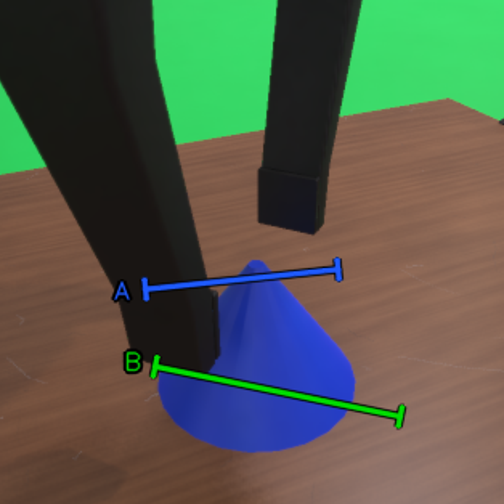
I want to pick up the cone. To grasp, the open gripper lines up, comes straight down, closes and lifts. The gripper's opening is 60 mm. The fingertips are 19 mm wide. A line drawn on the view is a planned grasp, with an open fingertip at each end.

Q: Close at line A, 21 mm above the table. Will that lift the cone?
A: No.
